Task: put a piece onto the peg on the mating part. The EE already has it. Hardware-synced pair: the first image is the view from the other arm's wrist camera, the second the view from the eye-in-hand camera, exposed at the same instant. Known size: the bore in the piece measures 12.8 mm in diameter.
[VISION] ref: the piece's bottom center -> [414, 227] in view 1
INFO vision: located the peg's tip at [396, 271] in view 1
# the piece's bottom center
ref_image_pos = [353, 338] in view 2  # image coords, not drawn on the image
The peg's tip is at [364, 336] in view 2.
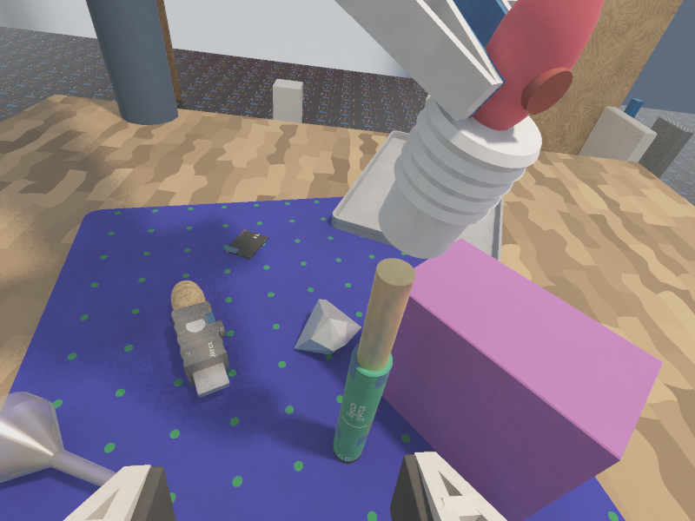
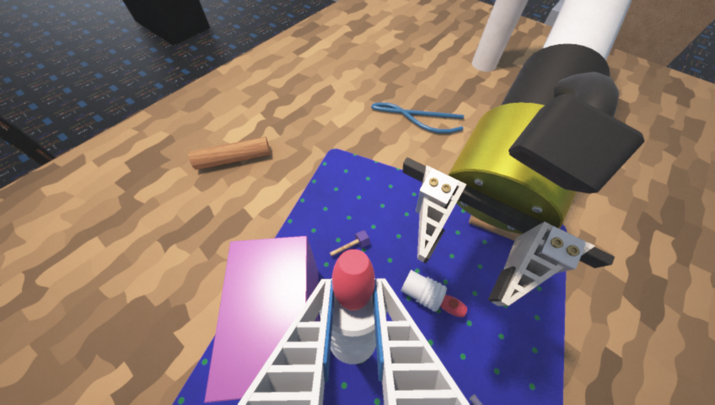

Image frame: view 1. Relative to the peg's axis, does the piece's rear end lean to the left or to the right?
right
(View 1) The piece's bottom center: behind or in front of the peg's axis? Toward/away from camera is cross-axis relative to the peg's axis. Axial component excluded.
behind
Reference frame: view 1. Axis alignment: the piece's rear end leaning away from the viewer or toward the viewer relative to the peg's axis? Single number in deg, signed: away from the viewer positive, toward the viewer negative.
-9
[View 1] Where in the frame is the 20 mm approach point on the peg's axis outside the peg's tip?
[411, 217]
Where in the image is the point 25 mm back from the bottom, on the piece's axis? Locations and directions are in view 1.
[458, 161]
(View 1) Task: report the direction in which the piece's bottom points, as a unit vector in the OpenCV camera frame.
[-0.27, 0.56, 0.78]
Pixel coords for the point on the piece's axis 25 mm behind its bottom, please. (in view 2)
[353, 313]
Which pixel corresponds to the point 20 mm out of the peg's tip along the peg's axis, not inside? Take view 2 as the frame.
[366, 330]
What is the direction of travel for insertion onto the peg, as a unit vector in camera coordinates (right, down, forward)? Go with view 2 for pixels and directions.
[-0.02, 0.52, 0.85]
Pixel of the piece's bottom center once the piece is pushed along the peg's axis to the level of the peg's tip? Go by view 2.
[353, 340]
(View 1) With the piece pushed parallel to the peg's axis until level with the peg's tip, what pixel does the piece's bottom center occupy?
[405, 260]
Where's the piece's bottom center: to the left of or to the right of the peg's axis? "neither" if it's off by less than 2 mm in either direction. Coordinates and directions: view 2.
left
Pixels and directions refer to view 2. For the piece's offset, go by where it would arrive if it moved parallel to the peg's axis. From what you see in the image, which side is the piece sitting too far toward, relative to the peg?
The left
